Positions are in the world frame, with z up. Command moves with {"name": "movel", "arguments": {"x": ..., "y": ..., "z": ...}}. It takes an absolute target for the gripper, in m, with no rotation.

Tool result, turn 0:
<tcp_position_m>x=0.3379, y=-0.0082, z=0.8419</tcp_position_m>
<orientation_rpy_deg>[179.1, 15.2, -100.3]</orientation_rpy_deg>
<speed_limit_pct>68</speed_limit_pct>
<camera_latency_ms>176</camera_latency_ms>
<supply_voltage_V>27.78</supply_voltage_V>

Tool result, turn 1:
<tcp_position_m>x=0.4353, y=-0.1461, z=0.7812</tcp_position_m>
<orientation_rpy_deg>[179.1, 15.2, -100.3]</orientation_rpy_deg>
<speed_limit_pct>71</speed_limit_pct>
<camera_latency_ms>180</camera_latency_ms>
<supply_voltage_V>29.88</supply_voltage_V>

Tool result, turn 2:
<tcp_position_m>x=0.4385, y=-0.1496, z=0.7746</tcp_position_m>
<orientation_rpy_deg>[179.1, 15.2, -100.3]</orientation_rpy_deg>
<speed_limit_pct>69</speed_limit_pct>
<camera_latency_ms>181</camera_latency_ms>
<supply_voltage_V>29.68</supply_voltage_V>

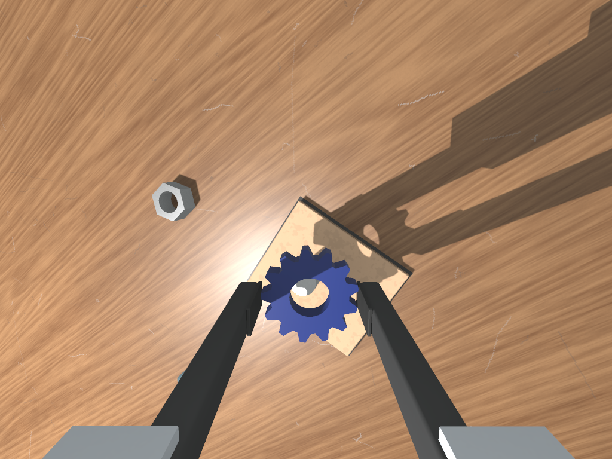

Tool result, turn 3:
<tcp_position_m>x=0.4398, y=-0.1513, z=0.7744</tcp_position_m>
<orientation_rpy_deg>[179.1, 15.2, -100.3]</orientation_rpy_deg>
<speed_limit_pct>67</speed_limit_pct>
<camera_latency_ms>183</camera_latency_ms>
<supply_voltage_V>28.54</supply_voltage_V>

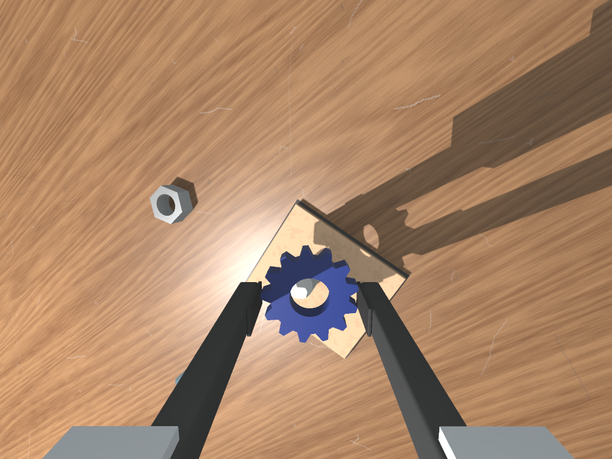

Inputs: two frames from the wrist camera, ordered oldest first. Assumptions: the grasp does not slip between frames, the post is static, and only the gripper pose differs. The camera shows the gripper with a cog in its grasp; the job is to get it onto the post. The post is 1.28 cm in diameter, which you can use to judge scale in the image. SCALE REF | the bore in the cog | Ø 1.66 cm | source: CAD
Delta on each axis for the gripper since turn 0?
x=0.1019, y=-0.1431, z=-0.0675
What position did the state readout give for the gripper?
x=0.4398, y=-0.1513, z=0.7744
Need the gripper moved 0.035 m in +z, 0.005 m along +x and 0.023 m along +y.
{"name": "movel", "arguments": {"x": 0.4448, "y": -0.1283, "z": 0.8094}}
